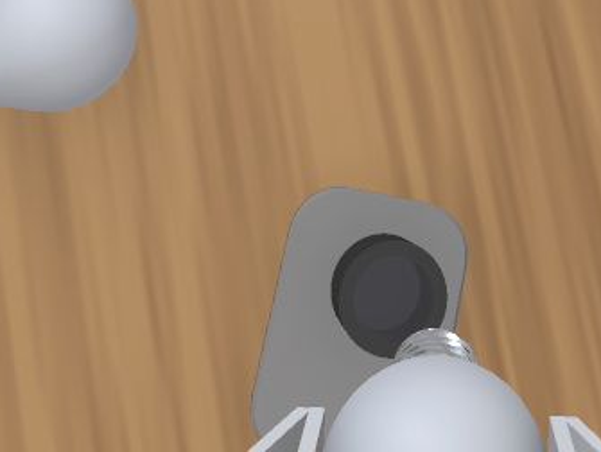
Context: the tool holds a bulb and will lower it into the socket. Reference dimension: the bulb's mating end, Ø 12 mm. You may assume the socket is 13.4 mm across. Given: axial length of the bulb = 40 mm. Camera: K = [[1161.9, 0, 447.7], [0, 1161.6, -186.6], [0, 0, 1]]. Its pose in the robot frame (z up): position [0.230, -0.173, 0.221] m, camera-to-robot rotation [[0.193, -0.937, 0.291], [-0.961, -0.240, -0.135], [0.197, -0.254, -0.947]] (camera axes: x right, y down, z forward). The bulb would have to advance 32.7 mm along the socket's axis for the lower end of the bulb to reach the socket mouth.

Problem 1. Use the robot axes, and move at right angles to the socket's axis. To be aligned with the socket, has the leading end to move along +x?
yes
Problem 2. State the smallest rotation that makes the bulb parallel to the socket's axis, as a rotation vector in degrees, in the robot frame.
[7, 17, 0]
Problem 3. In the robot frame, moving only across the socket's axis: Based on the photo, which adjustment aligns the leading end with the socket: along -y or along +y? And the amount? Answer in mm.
+y, 1.7 mm
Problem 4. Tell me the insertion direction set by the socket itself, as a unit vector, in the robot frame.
[0.00, 0.00, -1.00]
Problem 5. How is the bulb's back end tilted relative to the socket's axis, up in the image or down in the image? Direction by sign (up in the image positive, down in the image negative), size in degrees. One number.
-15
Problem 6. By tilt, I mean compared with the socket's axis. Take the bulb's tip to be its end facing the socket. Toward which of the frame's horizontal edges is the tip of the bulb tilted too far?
Toward the top edge
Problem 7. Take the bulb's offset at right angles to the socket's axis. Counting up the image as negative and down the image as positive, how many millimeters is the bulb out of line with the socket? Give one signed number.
+4.7 mm
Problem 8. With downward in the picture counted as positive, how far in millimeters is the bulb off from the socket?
+4.7 mm
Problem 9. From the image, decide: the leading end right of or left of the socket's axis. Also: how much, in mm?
right, 0.8 mm
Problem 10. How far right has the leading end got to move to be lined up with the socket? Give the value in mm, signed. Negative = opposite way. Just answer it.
-0.8
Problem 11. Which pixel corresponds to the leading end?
(434, 368)
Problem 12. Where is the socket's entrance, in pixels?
(393, 298)
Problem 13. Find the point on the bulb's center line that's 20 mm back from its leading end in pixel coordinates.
(434, 447)
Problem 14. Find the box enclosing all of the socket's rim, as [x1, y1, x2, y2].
[353, 255, 433, 342]
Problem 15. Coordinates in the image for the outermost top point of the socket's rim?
(393, 255)
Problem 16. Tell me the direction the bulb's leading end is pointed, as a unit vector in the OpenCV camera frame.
[-0.01, 0.00, 1.00]
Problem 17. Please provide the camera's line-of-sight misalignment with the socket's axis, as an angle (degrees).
12°
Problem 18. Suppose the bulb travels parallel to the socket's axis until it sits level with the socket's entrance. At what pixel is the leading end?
(397, 329)
